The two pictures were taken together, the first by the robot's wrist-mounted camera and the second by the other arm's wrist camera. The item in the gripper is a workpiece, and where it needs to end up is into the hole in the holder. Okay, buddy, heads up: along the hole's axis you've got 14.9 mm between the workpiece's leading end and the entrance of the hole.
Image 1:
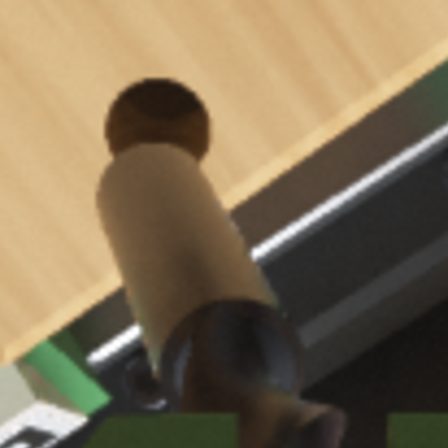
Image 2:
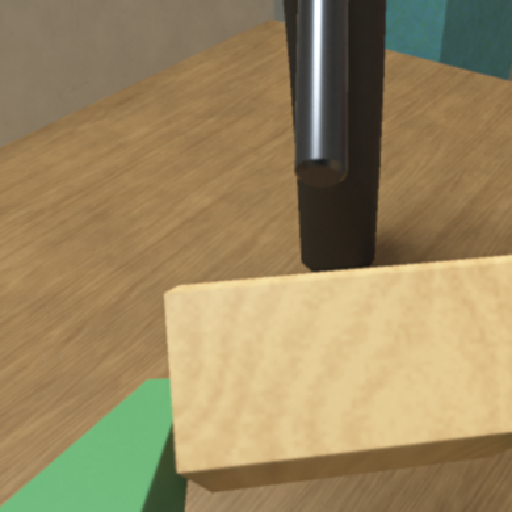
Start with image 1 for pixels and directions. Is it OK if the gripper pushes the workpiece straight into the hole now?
No. Swing the workpiece's tail end 9° to the left, pivoting on its leading end. Then guide it straight in.
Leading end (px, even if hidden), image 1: (152, 195)
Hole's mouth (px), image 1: (158, 130)
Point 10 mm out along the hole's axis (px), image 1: (152, 172)
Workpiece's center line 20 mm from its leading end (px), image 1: (201, 303)
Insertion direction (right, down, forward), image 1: [-0.04, -0.39, 0.92]
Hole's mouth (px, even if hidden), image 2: (335, 291)
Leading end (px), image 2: (320, 177)
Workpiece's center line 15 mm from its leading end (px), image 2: (322, 66)
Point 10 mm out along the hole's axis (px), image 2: (324, 214)
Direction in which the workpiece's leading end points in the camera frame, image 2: [-0.01, 0.99, -0.16]
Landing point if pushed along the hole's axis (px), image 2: (336, 291)
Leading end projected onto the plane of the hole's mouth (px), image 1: (160, 130)
